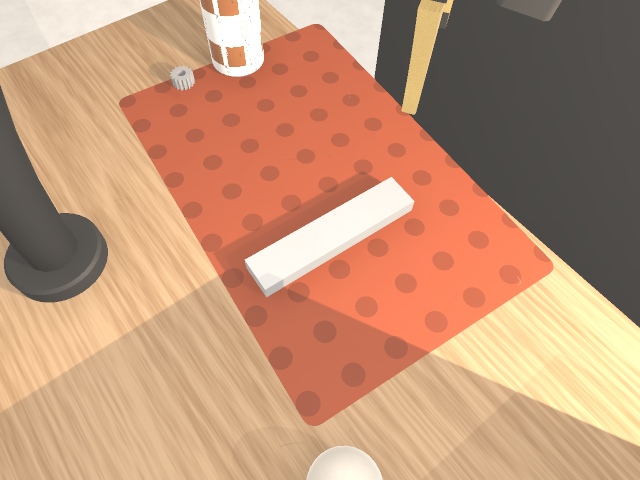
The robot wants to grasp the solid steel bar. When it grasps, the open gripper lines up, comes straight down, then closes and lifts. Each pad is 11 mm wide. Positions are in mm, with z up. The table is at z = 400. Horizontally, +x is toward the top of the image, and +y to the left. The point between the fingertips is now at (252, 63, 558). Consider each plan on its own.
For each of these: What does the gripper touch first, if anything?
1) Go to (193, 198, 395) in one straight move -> The solid steel bar
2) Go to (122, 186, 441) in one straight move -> Nothing
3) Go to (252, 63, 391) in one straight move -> The solid steel bar
